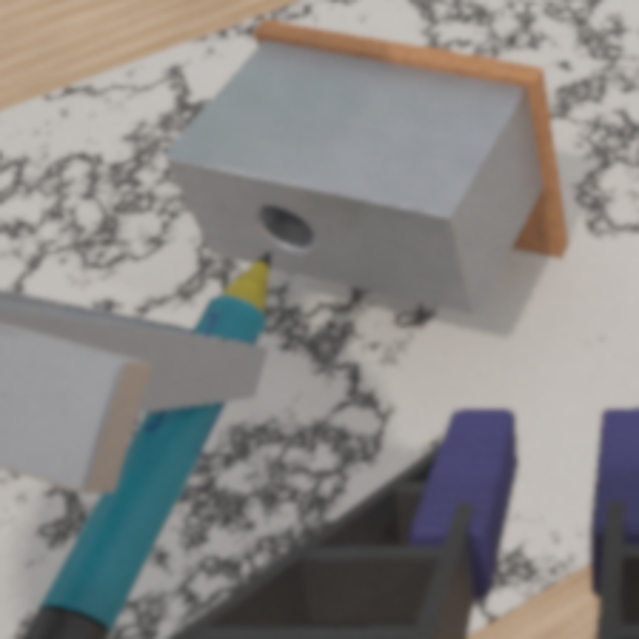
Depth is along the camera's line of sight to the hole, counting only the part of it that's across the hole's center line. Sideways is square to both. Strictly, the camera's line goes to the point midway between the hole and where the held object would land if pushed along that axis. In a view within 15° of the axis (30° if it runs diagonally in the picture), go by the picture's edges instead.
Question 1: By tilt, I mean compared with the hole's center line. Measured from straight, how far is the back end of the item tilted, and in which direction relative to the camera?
4°, toward the camera
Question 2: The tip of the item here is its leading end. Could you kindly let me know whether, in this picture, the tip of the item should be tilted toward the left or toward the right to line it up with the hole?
The tip should be tilted toward the right.
